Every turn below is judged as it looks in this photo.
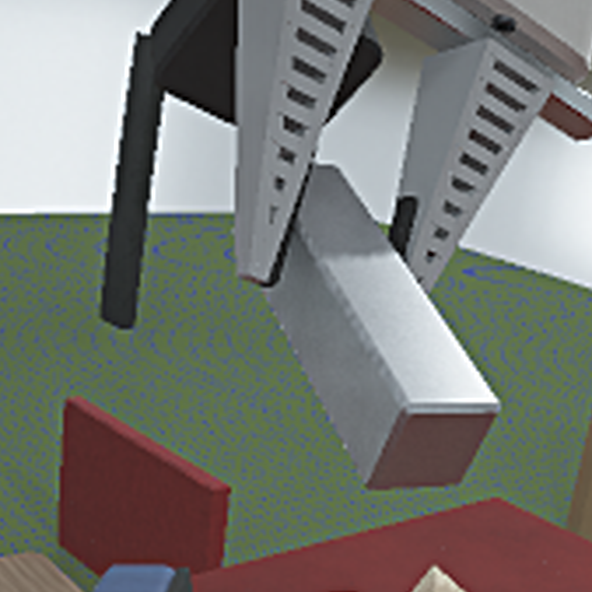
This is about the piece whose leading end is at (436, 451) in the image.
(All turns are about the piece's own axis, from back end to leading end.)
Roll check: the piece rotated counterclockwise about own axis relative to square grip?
Yes
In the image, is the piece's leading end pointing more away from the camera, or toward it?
Toward
